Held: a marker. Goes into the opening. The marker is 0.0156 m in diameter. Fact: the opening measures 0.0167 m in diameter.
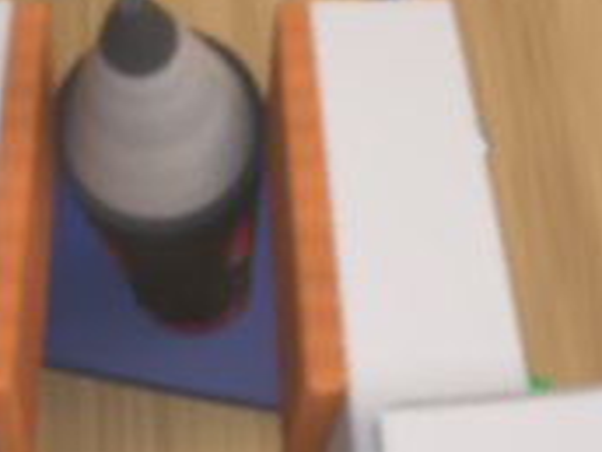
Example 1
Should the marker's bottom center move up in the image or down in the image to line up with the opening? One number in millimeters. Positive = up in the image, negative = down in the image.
0.3

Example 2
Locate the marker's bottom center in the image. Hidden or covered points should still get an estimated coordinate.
(193, 278)

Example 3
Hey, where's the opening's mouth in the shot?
(192, 279)

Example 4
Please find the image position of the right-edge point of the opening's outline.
(251, 278)

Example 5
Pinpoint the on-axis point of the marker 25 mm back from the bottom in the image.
(186, 252)

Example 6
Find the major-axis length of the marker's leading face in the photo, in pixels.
99

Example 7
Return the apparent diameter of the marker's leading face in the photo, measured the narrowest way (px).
95

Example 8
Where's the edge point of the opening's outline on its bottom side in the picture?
(192, 337)

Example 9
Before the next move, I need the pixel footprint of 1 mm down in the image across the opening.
6.9

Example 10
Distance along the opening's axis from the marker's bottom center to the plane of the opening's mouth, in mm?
Can't tell exactly from nearly end-on: about 0 to 19 mm. A side view would settle it.

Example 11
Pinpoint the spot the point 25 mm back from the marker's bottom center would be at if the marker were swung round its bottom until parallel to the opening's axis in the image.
(194, 252)

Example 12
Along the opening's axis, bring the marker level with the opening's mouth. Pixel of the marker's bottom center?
(192, 281)
